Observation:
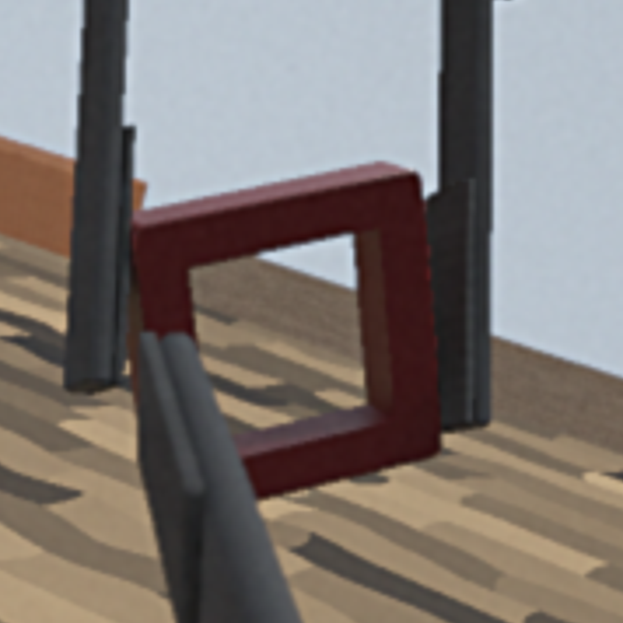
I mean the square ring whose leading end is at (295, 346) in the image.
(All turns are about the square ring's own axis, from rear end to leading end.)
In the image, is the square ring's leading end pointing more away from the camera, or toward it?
toward
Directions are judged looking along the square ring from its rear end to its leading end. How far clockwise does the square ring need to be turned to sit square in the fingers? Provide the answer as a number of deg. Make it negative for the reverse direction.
-19
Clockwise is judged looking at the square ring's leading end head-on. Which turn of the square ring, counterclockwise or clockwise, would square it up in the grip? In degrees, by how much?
clockwise, 19 deg
